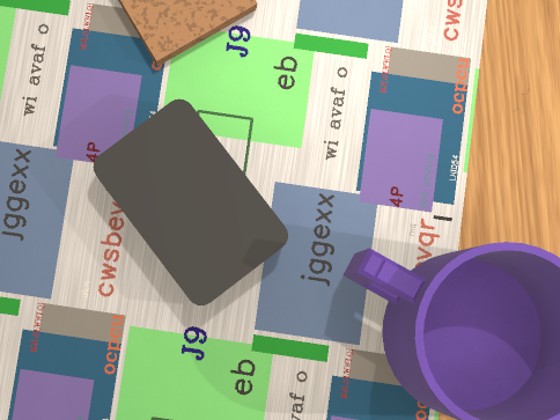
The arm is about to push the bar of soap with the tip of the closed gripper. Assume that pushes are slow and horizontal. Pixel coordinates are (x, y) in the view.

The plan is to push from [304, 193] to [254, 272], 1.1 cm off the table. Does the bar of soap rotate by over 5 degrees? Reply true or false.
true
